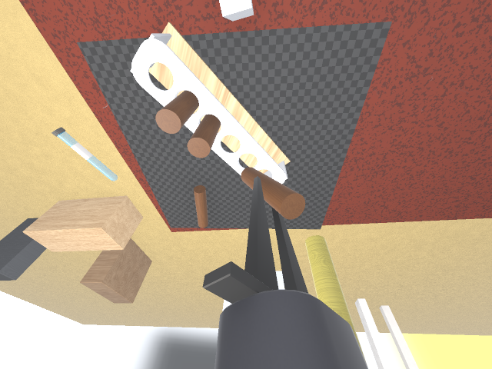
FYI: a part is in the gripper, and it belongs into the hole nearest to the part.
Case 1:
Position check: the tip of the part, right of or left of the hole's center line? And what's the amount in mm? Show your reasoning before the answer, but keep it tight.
Tip at (249, 175), hole at (248, 161)
Gap along the axis ≈ 23.3 mm
Pushed straight in, it lands at (249, 165)
Its miss has a component of 1.9 px right
Scale that way ≈ 0.7 px/mm
Offset = 1.9 / 0.7 = 2.7 mm
Answer: Right, 2.7 mm

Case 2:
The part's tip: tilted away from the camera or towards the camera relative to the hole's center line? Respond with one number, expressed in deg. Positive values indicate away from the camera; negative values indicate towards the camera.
24

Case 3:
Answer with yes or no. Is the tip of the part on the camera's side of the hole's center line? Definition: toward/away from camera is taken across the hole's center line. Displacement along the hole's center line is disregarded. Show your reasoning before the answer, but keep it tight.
Tip at (249, 175), hole at (248, 161)
Gap along the axis ≈ 23.3 mm
Pushed straight in, it lands at (249, 165)
Its miss has a component of 3.5 px away from the camera
Scale that way ≈ 0.59 px/mm
Offset = 3.5 / 0.59 = 5.9 mm
Answer: No

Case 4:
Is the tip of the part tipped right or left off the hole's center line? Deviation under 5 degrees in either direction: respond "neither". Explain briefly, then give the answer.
Tip at (249, 175)
50 mm back along its center line: (264, 186)
If it were straight, that would be at (247, 202)
The difference has a component of 15.5 px right
At about 0.91 px/mm, that's 15.5 / 0.91 = 17.0 mm
Its back end leans asin(17.0 / 50) = 20° that way, so its tip points left
Answer: Left
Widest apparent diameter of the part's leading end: 17 px
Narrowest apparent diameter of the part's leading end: 15 px
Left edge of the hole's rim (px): (238, 161)
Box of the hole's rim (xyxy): [238, 153, 257, 169]
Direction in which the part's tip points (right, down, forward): [-0.32, -0.28, 0.91]
